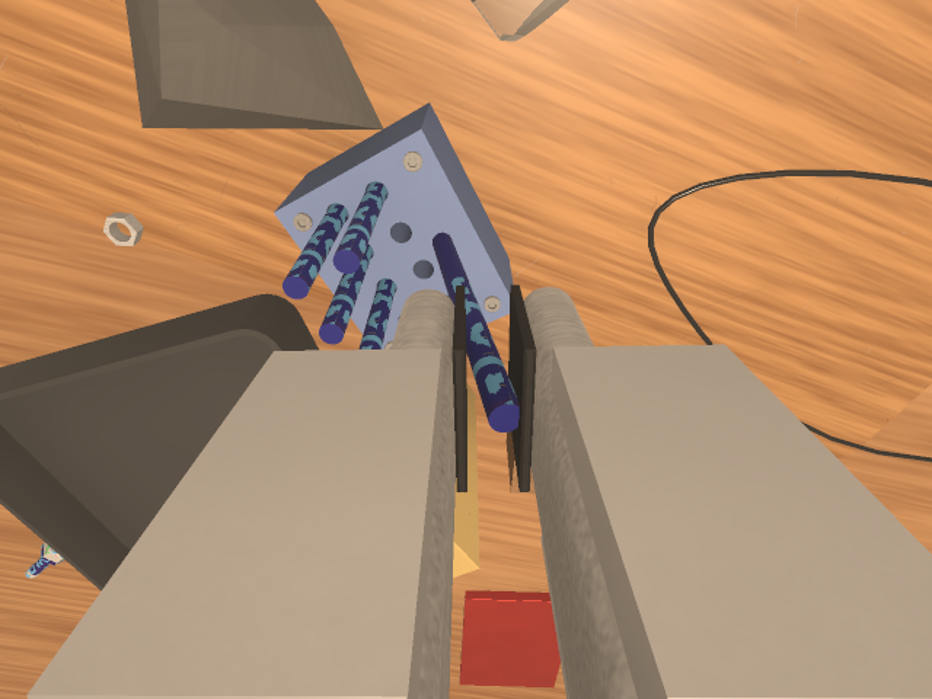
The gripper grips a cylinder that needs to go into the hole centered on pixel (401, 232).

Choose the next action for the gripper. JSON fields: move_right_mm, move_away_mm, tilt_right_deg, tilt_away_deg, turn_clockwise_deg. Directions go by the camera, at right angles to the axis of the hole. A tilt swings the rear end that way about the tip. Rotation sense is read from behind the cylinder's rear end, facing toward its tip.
{"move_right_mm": -10.9, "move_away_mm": 2.4, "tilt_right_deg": -9, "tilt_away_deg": 4, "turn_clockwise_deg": 0}
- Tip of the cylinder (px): [442, 242]
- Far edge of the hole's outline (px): [399, 242]
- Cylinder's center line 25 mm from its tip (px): [456, 282]
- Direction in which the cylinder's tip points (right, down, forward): [-0.15, -0.52, 0.84]

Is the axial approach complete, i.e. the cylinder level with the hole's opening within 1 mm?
No
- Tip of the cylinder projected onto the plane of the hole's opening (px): [443, 232]
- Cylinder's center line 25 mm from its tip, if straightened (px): [438, 287]
